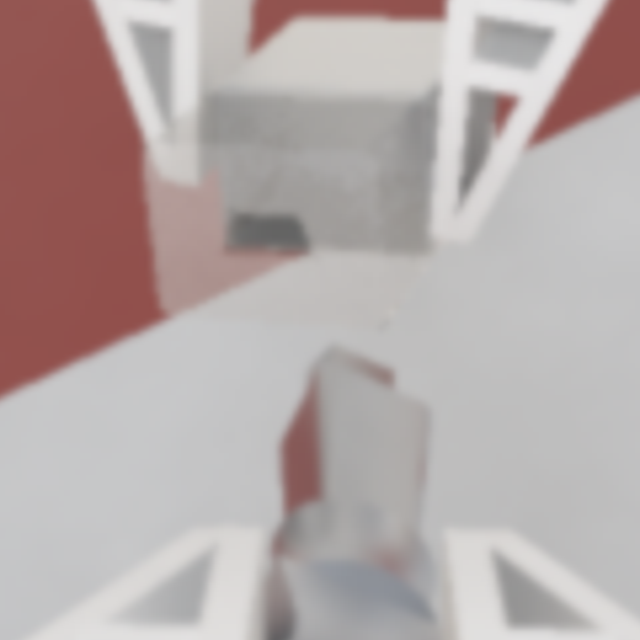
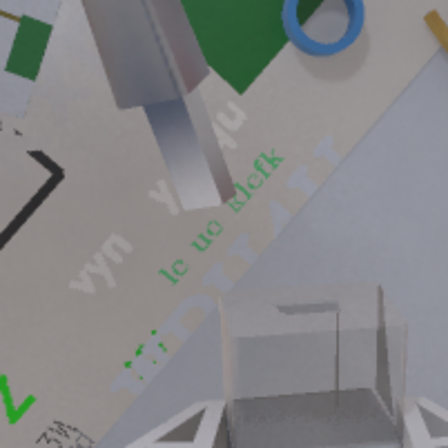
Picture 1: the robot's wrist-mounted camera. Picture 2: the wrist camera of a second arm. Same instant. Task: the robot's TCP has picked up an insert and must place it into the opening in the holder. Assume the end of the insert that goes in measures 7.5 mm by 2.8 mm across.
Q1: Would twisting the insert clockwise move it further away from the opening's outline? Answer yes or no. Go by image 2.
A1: Yes

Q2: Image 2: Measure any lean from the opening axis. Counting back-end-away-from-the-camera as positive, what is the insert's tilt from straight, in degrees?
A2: -8.9 degrees

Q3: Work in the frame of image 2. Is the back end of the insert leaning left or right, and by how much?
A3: Left, 16.4°

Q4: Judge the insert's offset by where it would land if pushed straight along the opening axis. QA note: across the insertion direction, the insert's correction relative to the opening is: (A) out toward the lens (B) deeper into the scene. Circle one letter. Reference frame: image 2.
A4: A

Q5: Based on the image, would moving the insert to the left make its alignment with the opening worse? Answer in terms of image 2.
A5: Yes

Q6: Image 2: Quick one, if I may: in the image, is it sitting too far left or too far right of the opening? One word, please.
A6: left

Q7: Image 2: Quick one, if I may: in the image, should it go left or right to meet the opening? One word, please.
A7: right
